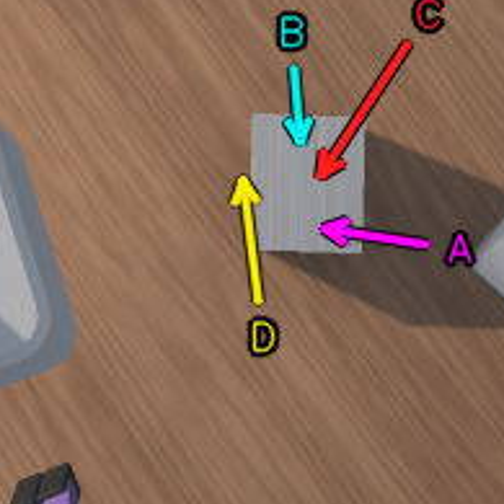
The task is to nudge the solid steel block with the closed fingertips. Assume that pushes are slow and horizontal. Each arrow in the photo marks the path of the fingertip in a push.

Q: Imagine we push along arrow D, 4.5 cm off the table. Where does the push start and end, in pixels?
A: From (258, 300) to (243, 180)

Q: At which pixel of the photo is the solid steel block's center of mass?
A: (303, 183)

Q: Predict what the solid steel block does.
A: It slides, and turns clockwise by about 40° (seen from above).
